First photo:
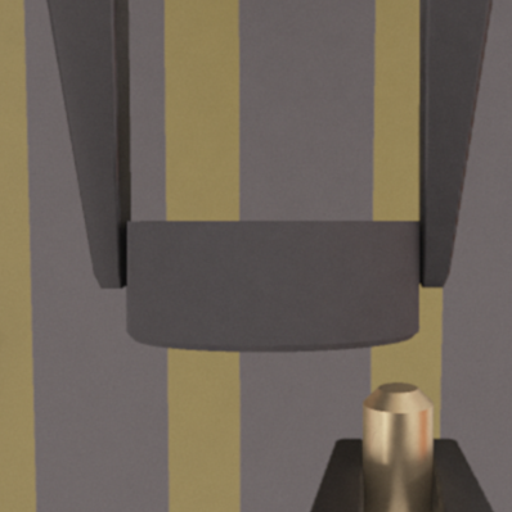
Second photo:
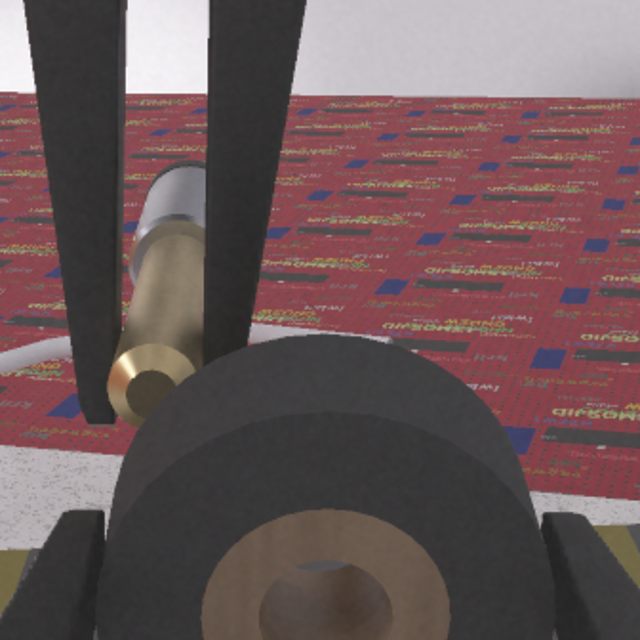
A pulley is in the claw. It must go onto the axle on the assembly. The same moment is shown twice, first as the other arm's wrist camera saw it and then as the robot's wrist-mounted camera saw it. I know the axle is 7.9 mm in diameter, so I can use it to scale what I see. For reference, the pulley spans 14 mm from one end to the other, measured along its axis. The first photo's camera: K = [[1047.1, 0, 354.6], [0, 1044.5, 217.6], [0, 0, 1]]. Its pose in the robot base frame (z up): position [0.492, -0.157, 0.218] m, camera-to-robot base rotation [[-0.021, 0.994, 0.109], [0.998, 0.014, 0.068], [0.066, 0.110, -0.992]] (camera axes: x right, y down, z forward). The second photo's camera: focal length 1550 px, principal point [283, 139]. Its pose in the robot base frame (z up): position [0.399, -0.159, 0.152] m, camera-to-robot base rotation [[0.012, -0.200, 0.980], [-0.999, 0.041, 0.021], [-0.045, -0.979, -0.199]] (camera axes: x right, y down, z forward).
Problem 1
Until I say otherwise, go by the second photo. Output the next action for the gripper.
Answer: Tilt the pulley's rear end 7° towards the camera, pivoting on its leading end. Shift the pulley 14.8 mm left and 8.7 mm towards the camera. Then push it straight on.
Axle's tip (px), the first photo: [398, 387]
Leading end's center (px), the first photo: [275, 335]
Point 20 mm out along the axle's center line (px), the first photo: [398, 210]
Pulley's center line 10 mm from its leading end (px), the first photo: [274, 252]
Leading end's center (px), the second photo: [320, 518]
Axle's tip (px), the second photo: [152, 394]
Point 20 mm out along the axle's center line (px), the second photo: [131, 494]
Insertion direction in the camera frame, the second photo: [-0.01, -0.20, 0.98]
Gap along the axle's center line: 3.9 mm
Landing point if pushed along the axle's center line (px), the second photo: [318, 499]
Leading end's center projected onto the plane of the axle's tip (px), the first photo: [275, 366]
